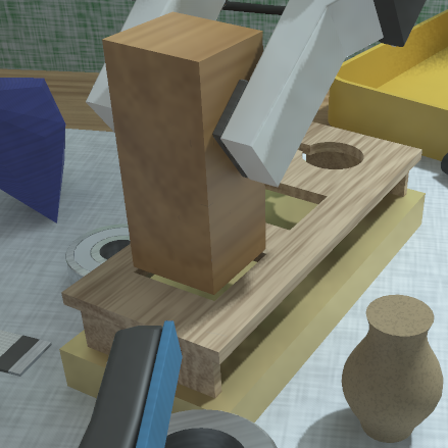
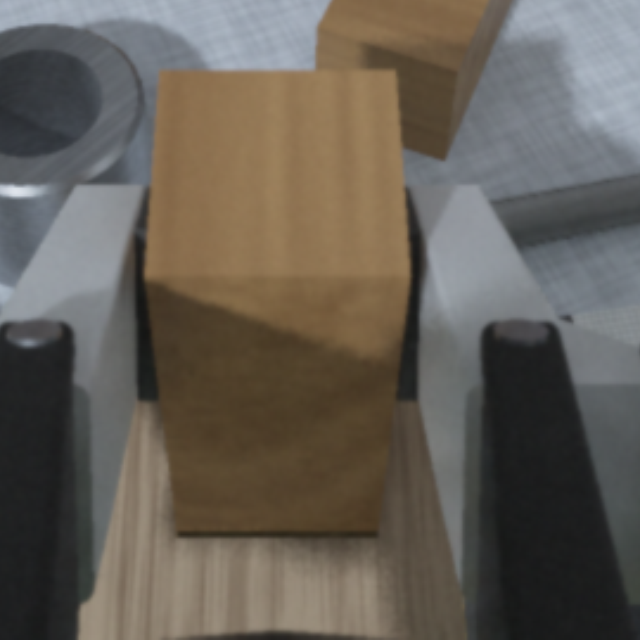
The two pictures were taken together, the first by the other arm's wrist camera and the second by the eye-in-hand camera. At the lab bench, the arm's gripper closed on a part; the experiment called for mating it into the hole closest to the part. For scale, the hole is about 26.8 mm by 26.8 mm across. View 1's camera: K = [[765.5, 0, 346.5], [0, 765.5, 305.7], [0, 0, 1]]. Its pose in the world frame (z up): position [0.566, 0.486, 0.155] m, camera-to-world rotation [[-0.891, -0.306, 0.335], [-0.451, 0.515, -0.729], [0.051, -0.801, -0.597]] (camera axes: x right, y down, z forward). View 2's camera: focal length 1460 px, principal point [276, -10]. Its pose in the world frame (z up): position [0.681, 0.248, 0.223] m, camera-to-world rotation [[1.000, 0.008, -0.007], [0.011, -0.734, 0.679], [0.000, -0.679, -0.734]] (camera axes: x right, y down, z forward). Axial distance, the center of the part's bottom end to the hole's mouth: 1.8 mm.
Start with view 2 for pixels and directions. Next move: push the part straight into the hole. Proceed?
Yes. It's lined up and straight, so guide it straight in.

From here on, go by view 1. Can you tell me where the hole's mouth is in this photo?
[201, 262]

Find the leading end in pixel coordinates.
[201, 257]

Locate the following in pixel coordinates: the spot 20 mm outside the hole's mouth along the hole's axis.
[197, 200]

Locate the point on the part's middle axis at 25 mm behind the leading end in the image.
[195, 178]

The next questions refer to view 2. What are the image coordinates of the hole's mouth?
[277, 441]

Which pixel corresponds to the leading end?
[277, 435]

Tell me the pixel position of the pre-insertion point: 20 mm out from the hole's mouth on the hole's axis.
[277, 370]

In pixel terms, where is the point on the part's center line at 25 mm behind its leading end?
[277, 344]

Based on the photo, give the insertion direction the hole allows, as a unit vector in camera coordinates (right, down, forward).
[0.00, 0.68, 0.73]

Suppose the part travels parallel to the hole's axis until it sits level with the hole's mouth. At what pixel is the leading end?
[277, 441]

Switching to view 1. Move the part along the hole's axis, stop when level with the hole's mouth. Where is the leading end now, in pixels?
[201, 262]
